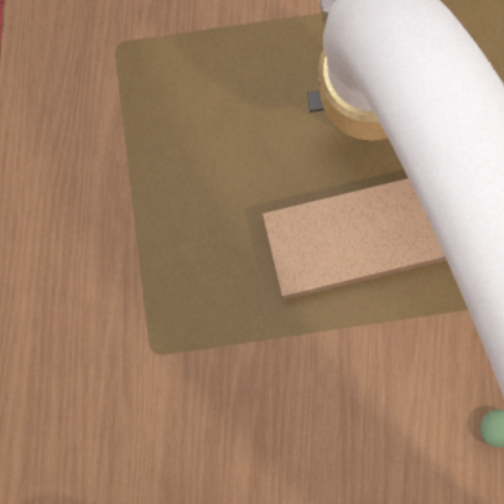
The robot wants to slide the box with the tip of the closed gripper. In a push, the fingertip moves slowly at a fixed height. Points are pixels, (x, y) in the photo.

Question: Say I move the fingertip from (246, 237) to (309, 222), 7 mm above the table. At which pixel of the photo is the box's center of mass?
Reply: (357, 236)

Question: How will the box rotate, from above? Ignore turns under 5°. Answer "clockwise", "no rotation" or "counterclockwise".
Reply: clockwise
